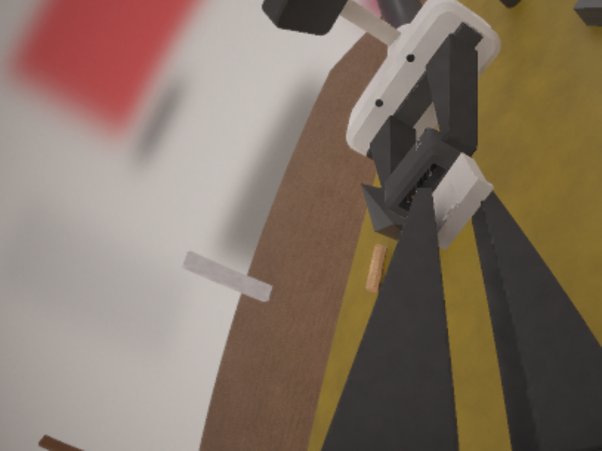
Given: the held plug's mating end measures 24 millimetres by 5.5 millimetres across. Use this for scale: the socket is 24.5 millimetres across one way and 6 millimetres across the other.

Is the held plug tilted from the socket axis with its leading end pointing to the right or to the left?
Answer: Left
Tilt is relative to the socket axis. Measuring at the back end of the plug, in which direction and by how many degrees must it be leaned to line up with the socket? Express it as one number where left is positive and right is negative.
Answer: +6°
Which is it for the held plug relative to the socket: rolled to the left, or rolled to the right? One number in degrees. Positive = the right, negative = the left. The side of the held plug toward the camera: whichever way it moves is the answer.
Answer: -2
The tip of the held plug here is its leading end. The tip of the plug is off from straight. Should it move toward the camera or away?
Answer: toward
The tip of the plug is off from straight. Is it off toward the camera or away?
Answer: away
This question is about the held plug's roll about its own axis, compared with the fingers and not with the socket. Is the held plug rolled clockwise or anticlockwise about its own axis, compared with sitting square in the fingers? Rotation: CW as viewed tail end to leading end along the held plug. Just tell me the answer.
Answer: Clockwise
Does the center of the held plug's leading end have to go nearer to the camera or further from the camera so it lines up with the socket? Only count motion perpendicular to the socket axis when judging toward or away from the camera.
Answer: Further
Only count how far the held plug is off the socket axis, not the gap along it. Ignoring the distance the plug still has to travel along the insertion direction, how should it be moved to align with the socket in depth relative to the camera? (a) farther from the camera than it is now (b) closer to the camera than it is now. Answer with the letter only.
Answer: a
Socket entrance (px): (421, 188)
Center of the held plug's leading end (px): (448, 183)
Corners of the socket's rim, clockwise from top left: (433, 162), (446, 170), (410, 212), (397, 206)
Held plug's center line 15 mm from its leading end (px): (457, 206)
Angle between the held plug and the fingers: 9°
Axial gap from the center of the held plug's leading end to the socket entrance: 13.2 mm
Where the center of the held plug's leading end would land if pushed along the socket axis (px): (444, 162)
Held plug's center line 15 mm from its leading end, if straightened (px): (453, 212)
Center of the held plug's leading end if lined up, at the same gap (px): (423, 210)
